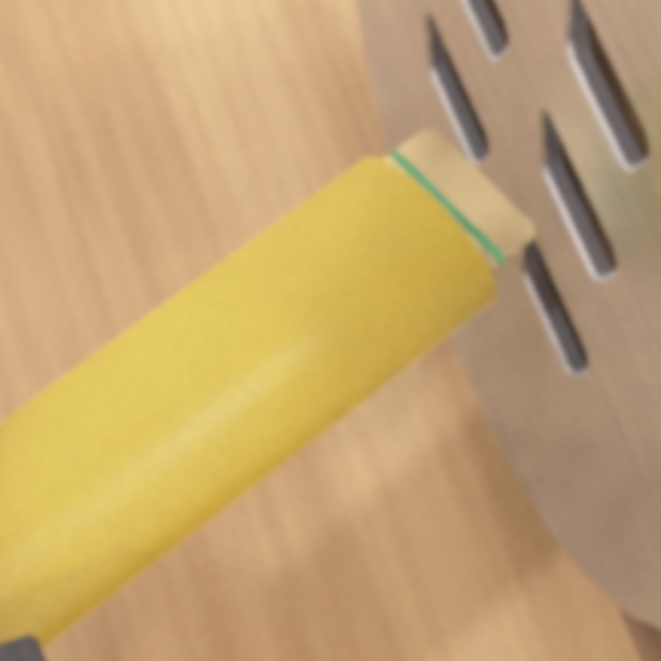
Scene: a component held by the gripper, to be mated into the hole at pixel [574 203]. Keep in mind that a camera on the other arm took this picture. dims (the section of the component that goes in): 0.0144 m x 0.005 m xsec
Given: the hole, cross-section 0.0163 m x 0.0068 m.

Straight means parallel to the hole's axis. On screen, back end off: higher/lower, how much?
Lower, 18.6°
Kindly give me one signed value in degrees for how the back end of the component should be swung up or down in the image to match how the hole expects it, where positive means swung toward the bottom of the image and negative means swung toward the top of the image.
-18.6°
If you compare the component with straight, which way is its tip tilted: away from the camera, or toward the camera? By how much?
Away from the camera, 13.9 degrees
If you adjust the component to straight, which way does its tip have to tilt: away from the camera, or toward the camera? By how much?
Toward the camera, 13.9 degrees
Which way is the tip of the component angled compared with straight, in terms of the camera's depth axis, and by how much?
Away from the camera, 13.9°
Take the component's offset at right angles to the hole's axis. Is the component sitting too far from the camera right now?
Yes
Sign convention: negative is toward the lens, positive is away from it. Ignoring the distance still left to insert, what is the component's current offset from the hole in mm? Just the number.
13.5
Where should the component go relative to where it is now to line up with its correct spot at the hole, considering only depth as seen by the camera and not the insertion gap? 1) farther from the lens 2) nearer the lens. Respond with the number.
2
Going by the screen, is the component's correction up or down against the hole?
The correction is down on the screen.
